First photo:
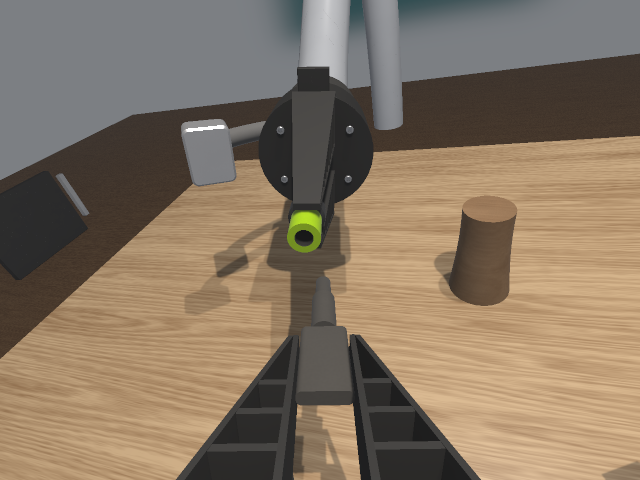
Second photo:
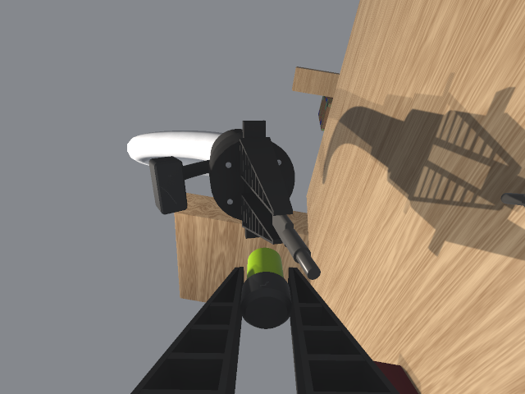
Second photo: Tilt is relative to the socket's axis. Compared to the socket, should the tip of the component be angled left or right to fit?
Left.
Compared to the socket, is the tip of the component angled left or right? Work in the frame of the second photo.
Right.
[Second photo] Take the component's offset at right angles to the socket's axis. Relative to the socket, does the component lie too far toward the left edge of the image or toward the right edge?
It lies too far toward the right edge.
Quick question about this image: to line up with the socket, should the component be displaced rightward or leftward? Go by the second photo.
It should be displaced leftward.
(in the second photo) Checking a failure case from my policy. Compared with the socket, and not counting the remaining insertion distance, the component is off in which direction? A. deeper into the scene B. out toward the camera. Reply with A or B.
A
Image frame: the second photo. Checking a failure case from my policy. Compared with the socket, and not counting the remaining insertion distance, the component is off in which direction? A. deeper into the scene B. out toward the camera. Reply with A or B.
A
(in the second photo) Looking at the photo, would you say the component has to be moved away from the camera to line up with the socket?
No
